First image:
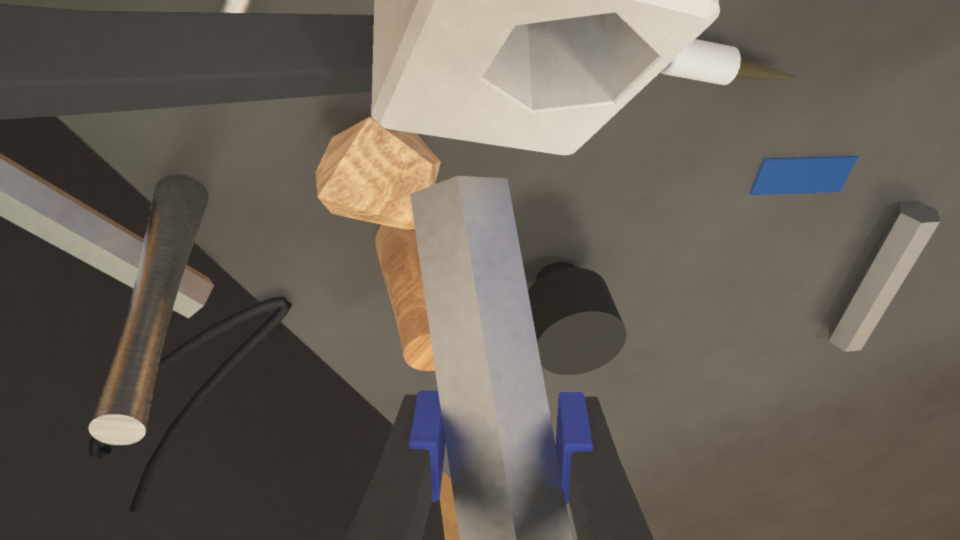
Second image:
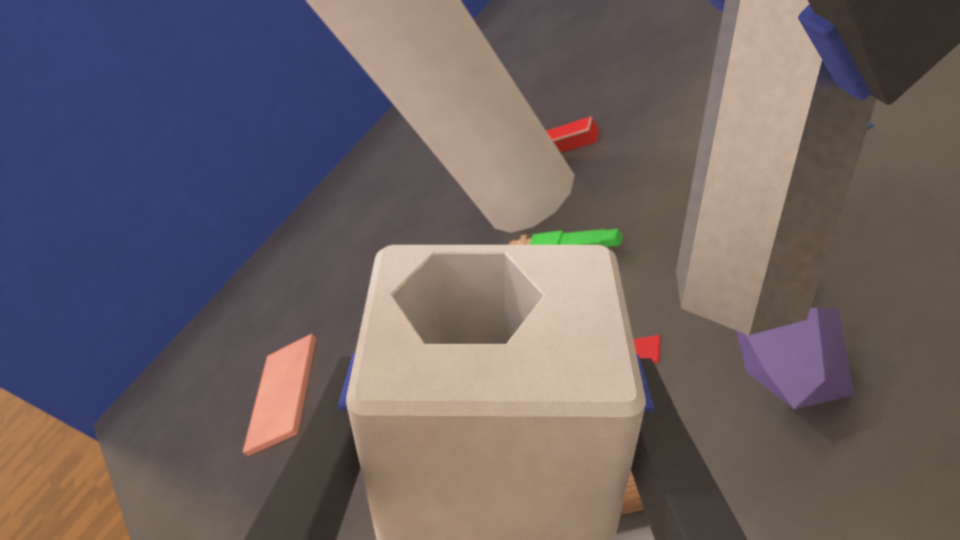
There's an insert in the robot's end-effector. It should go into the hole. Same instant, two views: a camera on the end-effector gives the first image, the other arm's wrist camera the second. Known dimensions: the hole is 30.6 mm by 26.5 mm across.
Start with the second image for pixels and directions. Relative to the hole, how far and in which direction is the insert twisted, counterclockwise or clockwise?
It's twisted 22° counterclockwise.
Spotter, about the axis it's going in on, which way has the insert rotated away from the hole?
Counterclockwise
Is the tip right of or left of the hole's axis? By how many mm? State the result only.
Right, 52 mm
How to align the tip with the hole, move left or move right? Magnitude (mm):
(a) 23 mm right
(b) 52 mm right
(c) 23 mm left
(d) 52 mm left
d
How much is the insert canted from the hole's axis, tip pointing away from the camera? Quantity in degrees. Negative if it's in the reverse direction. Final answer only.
-8
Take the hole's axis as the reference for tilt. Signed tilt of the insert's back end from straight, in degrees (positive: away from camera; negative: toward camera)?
+8°
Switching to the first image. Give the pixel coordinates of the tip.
(460, 195)
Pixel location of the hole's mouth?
(569, 68)
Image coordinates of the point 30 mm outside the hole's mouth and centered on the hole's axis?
(581, 231)
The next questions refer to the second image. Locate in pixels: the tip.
(738, 294)
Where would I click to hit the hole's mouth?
(467, 294)
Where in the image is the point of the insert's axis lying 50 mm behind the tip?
(801, 32)
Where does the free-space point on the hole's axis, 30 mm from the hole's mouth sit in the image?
(463, 167)
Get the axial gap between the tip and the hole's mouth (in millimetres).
2 mm
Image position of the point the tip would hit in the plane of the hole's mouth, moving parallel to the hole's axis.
(735, 302)
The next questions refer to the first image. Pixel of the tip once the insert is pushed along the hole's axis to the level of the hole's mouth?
(459, 187)
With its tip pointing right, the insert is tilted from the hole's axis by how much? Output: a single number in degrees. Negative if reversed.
-7
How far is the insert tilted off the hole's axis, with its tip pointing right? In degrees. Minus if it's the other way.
-7
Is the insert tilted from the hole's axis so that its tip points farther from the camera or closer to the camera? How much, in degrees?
Closer, 4°
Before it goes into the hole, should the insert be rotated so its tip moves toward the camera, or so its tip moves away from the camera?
It should be rotated so its tip moves away from the camera.
